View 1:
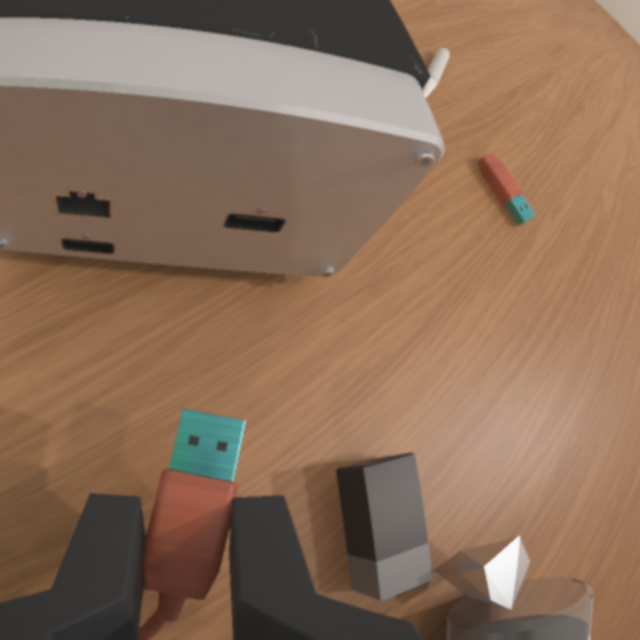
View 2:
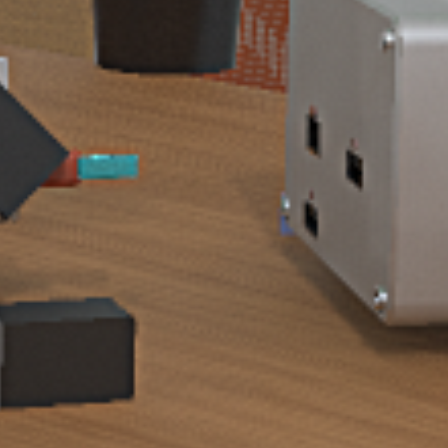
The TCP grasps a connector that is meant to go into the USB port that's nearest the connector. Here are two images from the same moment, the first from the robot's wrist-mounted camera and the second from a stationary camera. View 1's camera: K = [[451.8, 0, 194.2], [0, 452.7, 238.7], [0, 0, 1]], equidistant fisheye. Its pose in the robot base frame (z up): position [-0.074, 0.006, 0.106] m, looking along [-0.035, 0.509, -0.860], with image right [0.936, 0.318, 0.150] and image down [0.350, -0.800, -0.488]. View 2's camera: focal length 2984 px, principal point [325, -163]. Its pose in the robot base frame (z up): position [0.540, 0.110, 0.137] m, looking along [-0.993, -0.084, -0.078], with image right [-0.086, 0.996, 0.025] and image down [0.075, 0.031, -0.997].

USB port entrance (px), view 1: [254, 223]
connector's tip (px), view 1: [213, 415]
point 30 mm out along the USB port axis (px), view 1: [260, 349]
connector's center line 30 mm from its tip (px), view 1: [180, 565]
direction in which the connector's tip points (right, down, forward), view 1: [0.21, -0.86, 0.46]
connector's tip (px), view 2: [138, 165]
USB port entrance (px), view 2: [354, 169]
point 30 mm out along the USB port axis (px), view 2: [211, 171]
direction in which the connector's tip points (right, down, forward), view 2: [1.00, -0.03, 0.03]
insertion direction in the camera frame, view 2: [0.98, 0.01, 0.22]
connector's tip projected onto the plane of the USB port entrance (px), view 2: [344, 162]
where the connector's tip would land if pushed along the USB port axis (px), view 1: [214, 220]

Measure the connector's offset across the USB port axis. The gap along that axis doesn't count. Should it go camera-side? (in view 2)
Yes.

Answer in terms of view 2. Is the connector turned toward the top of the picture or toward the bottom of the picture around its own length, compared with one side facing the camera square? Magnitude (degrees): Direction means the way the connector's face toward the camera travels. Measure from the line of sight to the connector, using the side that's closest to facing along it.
Unclear from this view: probably between 10° up and 23° down. A closer look or another angle would help.

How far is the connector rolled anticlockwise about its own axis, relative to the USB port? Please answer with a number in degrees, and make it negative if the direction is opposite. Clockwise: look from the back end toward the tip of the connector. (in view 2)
10

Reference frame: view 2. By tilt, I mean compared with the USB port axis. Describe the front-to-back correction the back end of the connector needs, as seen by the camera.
Leaning toward the camera

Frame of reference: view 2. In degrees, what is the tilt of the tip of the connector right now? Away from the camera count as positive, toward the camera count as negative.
-11°
